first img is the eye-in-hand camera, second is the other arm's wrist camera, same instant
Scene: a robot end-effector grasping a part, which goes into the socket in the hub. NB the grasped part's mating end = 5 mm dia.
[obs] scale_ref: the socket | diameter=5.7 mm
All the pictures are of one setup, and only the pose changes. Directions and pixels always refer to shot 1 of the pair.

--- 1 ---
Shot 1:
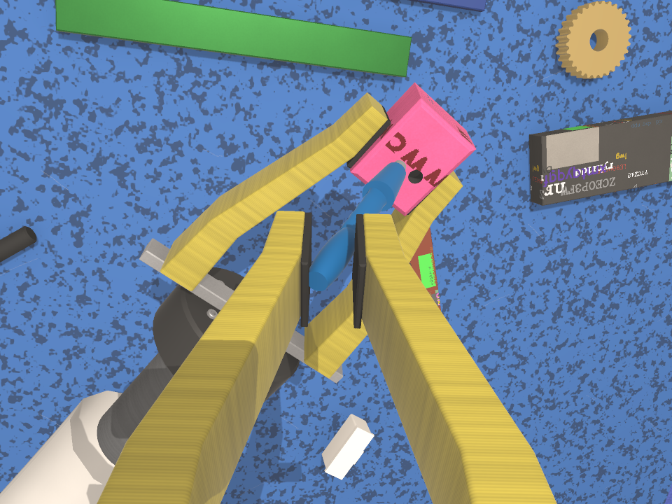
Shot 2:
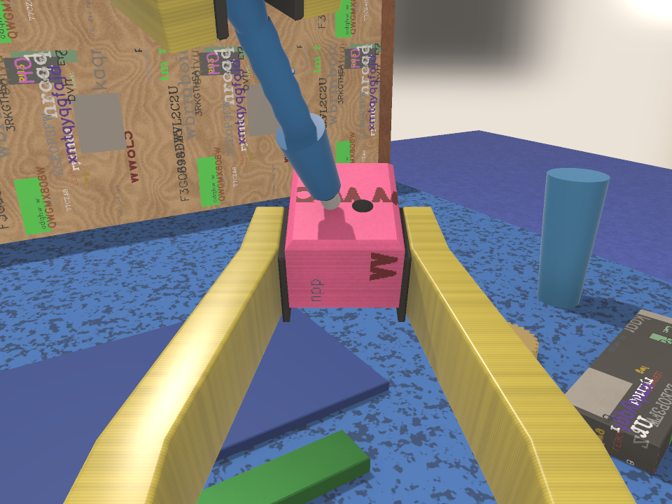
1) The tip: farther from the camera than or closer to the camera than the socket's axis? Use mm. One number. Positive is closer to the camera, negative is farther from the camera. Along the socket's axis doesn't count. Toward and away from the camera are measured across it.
6.6

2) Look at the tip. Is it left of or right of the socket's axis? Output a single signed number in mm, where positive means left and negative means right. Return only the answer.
4.7

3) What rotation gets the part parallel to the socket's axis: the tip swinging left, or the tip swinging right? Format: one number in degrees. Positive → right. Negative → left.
-20
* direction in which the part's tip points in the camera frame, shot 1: [0.37, -0.51, 0.78]

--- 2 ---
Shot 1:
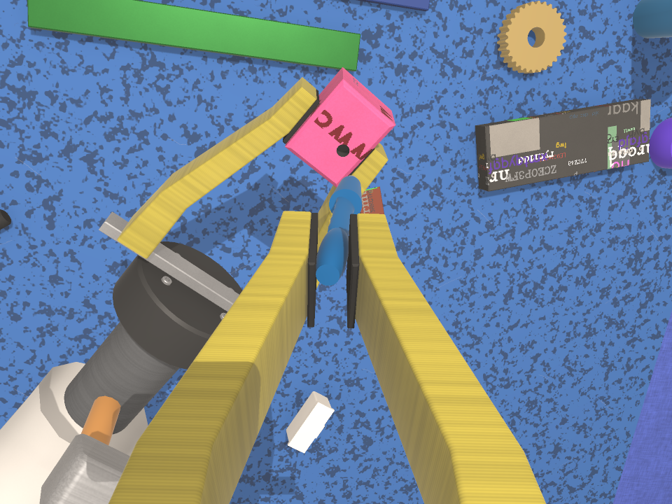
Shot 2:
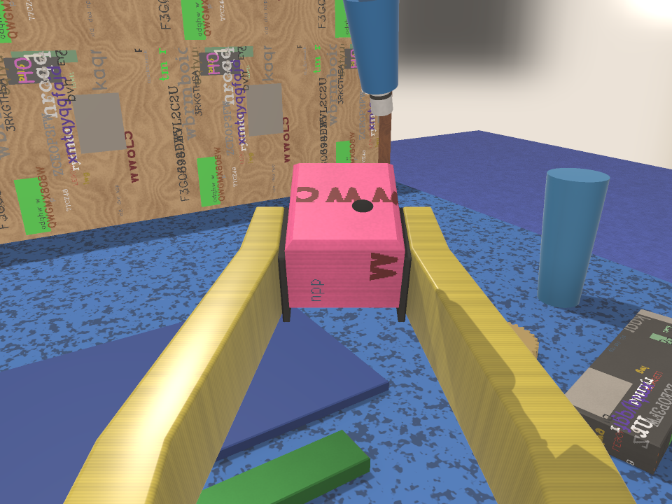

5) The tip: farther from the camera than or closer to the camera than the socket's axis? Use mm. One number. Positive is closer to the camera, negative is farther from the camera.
-2.3

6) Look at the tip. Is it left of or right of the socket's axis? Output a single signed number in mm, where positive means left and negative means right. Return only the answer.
-2.9

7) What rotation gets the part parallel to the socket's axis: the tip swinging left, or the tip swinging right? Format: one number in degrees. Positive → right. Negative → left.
-6
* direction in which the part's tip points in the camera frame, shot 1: [0.10, -0.43, 0.90]

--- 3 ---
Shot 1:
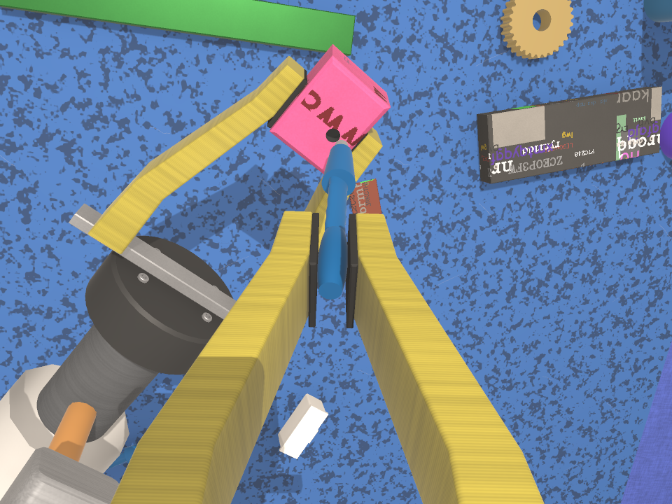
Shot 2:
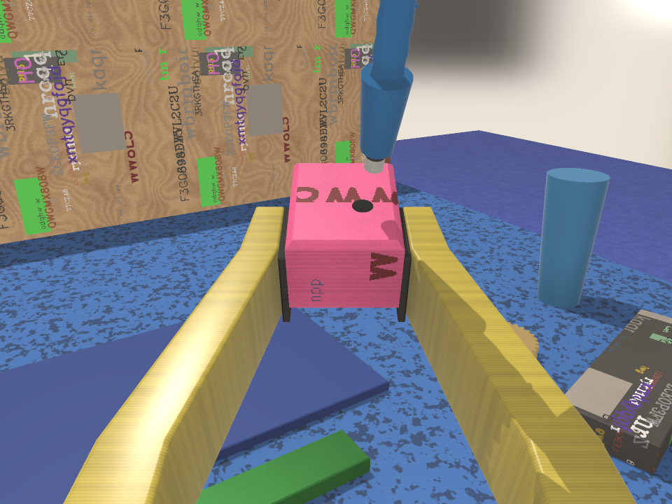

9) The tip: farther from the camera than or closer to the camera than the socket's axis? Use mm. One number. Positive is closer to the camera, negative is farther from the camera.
-0.1

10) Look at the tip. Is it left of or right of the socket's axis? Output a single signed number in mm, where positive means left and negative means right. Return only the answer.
-3.2

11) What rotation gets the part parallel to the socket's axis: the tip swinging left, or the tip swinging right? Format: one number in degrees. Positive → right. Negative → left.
-3
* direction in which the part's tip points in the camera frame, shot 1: [0.05, -0.64, 0.77]

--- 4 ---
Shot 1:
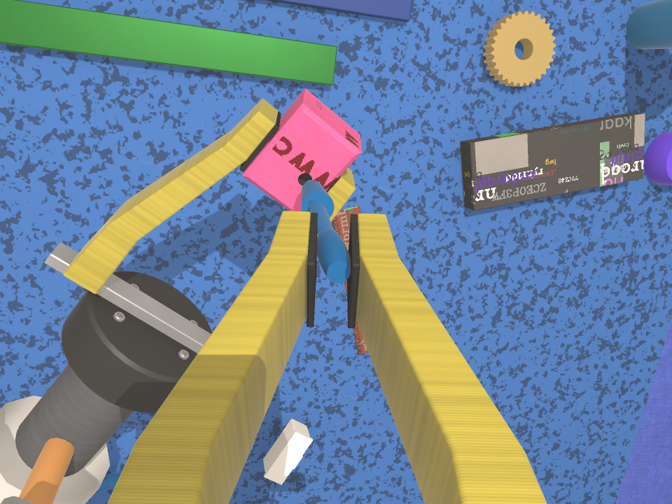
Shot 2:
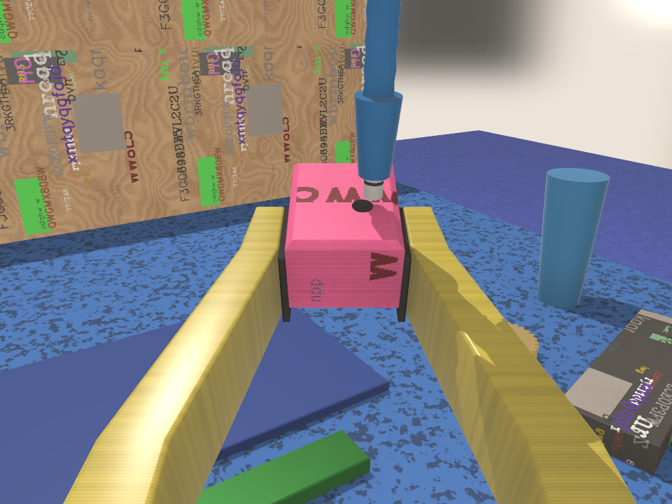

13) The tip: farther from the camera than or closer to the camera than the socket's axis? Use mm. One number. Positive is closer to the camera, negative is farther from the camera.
-1.1

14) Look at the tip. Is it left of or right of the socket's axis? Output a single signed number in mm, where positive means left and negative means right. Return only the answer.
-2.4

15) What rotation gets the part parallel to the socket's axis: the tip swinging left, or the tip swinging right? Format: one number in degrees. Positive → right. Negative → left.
7
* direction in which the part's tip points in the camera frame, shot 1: [-0.13, -0.39, 0.91]
